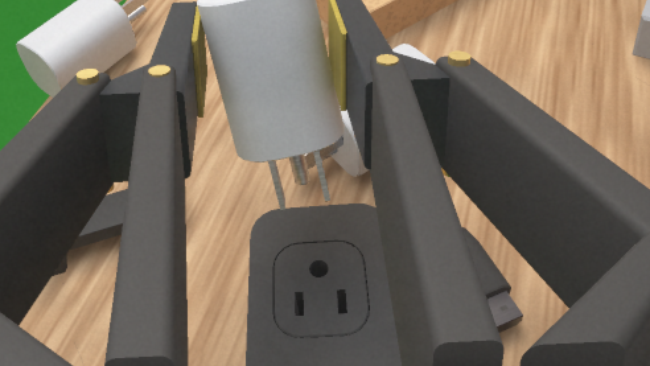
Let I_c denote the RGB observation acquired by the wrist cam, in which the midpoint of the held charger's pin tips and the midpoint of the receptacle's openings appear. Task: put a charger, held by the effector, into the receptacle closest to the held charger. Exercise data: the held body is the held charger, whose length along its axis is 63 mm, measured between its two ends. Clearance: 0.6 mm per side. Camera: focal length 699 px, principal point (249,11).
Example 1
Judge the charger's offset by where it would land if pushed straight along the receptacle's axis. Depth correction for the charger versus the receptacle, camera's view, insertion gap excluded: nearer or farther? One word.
nearer

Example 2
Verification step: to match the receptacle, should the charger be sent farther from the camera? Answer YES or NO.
NO

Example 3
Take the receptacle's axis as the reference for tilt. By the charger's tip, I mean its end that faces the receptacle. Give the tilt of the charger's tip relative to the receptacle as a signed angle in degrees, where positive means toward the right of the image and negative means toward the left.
+3°

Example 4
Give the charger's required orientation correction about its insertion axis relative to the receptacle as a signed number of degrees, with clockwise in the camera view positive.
5°

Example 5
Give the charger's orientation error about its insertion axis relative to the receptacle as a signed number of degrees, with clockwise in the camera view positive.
-5°

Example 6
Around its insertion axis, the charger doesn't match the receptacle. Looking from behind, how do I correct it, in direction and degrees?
Clockwise by 5°

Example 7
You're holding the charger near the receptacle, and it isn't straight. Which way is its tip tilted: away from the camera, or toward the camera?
toward
